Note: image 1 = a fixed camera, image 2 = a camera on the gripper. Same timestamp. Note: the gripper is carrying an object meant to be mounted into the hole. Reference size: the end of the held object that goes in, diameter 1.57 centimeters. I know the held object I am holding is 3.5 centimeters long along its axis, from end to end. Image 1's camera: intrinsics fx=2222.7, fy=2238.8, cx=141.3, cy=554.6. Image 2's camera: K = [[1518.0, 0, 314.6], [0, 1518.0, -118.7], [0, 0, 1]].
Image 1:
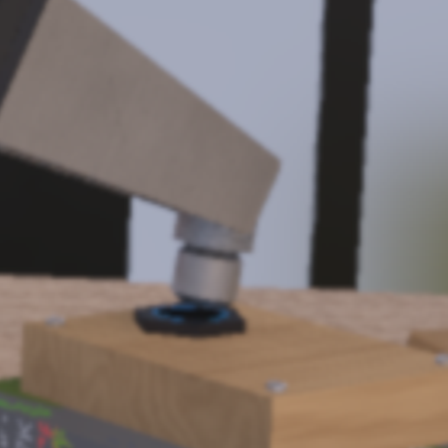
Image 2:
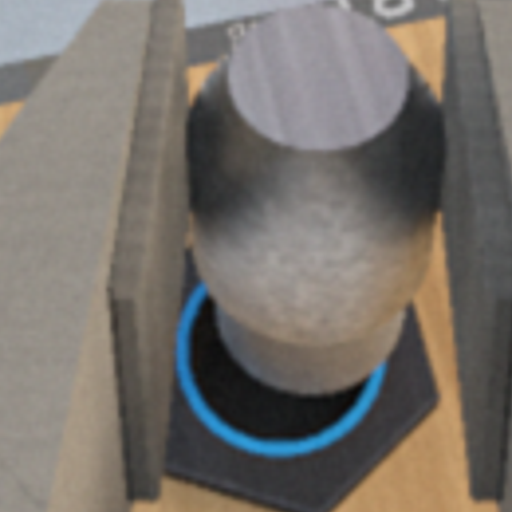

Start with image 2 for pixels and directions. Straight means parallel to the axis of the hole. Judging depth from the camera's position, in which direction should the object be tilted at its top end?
Toward the camera's position
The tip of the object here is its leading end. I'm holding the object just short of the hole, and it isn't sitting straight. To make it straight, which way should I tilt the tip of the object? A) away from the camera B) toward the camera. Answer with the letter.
A
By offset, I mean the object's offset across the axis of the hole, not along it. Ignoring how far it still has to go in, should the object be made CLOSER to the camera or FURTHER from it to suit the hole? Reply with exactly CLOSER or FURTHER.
CLOSER
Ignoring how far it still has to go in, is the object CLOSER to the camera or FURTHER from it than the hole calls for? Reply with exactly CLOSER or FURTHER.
FURTHER
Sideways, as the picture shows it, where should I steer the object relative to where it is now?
Further left
